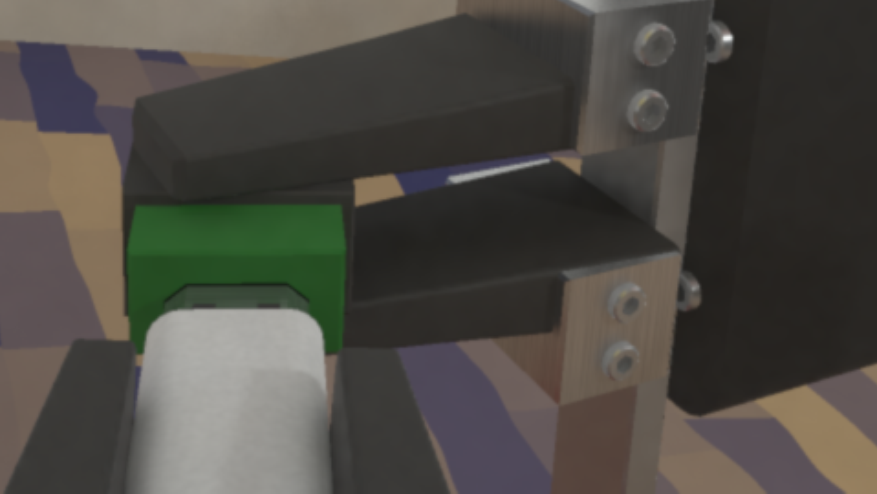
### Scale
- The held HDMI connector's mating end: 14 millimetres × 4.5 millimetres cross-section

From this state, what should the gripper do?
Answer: It's lined up and straight, so push it straight in.
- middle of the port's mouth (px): (236, 304)
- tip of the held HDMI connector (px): (236, 305)
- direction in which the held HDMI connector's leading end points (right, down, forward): [-0.09, -0.31, 0.94]
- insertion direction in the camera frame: [-0.09, -0.32, 0.94]
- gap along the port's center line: 0.0002 m
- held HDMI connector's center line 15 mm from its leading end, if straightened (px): (233, 392)
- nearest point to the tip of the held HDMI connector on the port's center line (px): (236, 305)
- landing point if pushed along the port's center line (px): (236, 304)
